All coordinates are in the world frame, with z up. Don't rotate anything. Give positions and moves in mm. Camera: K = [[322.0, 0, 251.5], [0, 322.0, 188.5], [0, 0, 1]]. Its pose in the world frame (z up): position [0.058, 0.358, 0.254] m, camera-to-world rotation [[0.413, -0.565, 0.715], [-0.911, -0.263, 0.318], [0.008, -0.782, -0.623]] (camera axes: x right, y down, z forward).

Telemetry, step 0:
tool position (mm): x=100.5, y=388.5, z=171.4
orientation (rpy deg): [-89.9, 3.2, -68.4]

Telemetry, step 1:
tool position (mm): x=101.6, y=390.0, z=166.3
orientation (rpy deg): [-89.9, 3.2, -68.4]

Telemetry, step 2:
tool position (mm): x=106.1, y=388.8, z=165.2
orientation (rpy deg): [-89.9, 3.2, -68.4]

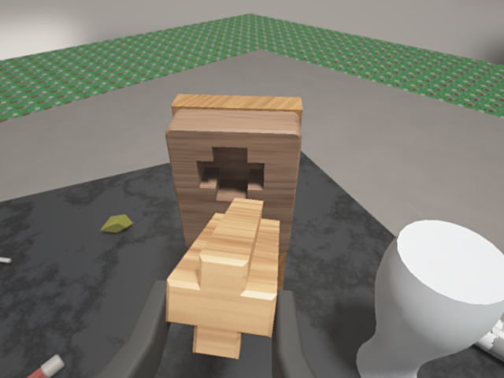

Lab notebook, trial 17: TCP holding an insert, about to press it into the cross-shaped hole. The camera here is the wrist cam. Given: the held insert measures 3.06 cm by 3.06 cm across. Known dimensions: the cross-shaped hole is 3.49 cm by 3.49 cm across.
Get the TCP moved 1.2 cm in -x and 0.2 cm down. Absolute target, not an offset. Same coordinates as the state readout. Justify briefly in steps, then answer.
Now at x=106.1, y=388.8, z=165.2
Move by x=-12.0, y=0.0, z=-2.0
x: 106.1 - 12.0 = 94.1
y: 388.8 + 0.0 = 388.8
z: 165.2 - 2.0 = 163.2
=> x=94.1, y=388.8, z=163.2
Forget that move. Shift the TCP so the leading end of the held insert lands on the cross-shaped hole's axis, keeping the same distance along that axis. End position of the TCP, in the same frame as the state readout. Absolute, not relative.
x=102.5, y=397.8, z=177.8
